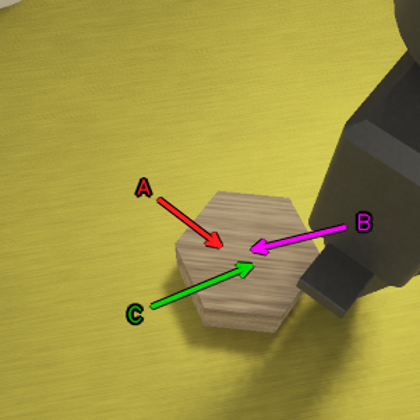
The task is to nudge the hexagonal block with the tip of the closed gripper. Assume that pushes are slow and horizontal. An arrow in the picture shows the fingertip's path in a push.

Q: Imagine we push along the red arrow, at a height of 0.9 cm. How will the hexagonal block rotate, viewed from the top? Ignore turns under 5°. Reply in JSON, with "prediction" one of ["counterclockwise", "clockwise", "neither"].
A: {"prediction": "neither"}

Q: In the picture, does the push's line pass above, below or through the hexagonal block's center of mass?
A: Through it

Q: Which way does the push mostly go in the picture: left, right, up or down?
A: right

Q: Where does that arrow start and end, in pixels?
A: From (159, 199) to (219, 245)
